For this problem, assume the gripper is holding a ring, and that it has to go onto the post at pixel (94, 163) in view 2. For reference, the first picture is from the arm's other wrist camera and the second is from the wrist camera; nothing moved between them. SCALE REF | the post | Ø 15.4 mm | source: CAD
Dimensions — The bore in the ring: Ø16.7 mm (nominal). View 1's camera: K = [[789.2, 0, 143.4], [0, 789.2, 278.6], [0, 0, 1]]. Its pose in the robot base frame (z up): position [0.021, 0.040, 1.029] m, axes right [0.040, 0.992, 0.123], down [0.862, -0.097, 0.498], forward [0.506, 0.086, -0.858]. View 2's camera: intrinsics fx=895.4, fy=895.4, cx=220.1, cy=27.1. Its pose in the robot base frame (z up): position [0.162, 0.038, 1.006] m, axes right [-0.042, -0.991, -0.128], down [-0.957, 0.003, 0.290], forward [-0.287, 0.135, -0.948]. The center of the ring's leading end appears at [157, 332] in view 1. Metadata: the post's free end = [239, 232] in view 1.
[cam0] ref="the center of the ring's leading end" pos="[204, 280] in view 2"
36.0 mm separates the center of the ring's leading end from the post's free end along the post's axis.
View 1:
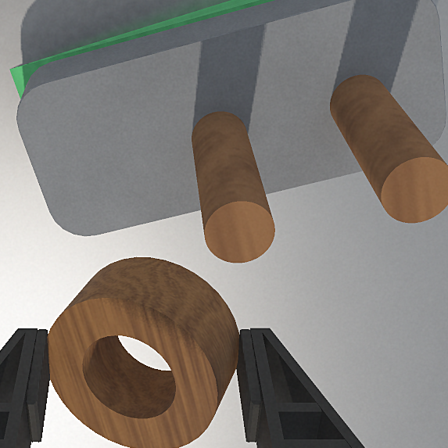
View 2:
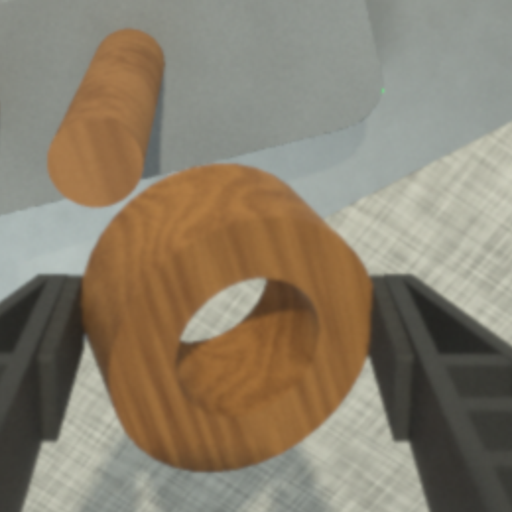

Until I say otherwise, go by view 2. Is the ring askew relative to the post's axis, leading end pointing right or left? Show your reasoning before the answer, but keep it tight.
Leading end at [204, 280]
10 mm back along its center line: [235, 326]
If it were straight, that would be at [202, 328]
The difference has a component of 31.9 px right
At about 9.0 px/mm, that's 31.9 / 9.0 = 3.5 mm
Its back end leans asin(3.5 / 10) = 20° that way, so its leading end points left
Final answer: Left
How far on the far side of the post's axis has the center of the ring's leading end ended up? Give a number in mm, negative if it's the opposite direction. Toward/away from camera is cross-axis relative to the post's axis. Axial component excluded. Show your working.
View 2: leading end at [204, 280], post at [94, 163]
View 1: leading end at [157, 332], post at [239, 232]
Let g be the gap along the axis, d the offset away from view 2's camera, and s the offset to the right in view 2
s ≈ 17.9 mm
In view 2 it looks 9.1 mm out along the axis: 0.42 g + 0.9 d - 0.13 s = 9.1
In view 1 it looks 14.3 mm out along the axis: 0.49 g - 0.79 d - 0.38 s = 14.3
Solving: g = 36.3 mm, d = -4.2 mm
Final answer: -4.2
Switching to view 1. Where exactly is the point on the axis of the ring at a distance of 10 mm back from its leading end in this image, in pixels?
[137, 363]
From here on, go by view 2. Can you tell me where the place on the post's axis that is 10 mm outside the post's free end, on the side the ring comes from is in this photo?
[85, 191]
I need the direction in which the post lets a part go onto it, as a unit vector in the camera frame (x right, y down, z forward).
[0.00, -0.26, 0.97]
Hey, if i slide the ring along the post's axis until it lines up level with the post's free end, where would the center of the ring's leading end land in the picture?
[209, 160]
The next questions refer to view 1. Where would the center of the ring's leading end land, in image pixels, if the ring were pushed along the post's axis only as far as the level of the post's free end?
[155, 235]
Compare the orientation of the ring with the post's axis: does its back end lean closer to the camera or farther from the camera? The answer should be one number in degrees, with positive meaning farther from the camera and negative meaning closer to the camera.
-4
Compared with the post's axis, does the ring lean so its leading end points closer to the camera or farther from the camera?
Farther
